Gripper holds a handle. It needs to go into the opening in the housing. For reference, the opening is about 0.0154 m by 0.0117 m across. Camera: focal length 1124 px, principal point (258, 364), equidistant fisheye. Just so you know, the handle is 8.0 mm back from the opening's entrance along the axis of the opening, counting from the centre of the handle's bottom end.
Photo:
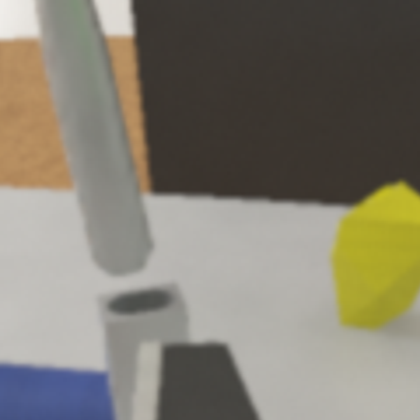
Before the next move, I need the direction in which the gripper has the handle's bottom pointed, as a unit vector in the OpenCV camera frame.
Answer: [0.18, 0.89, 0.43]
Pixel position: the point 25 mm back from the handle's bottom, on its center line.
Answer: (101, 162)
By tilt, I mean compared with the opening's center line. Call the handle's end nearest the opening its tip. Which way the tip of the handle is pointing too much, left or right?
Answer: It points too much to the right.
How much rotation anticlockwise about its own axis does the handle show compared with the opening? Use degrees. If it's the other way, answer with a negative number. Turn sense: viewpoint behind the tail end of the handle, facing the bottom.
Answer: -8
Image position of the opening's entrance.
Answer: (140, 301)
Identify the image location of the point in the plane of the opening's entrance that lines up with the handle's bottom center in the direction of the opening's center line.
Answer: (131, 303)
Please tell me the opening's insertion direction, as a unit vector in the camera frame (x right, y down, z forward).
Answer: [0.07, 0.87, 0.48]
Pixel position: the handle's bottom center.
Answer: (127, 270)
